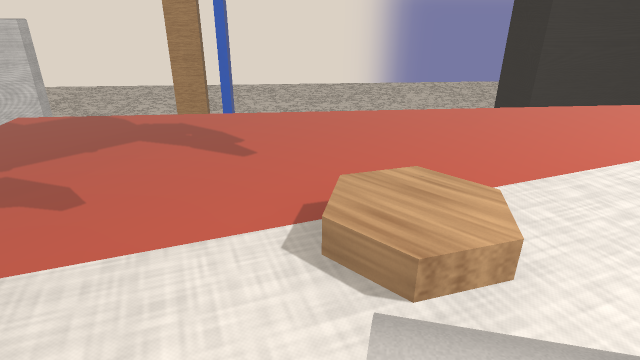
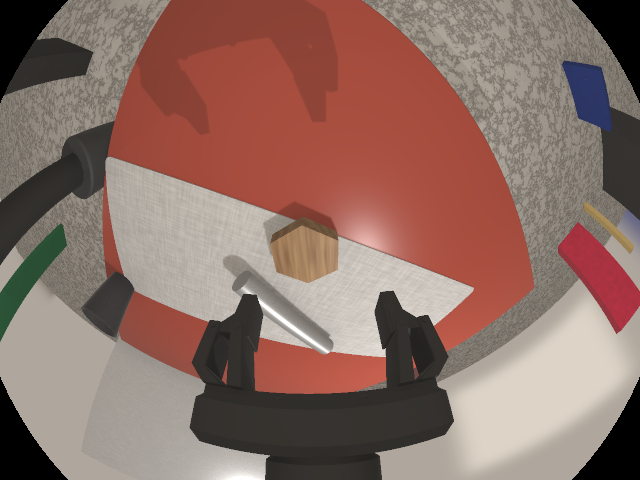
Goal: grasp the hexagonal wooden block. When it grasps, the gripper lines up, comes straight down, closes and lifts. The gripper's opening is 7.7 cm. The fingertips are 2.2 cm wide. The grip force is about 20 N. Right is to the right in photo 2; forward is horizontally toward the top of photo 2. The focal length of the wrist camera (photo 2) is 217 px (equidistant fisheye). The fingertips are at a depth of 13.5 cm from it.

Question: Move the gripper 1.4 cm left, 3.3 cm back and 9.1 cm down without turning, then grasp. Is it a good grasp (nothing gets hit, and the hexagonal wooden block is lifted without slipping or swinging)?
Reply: Yes.
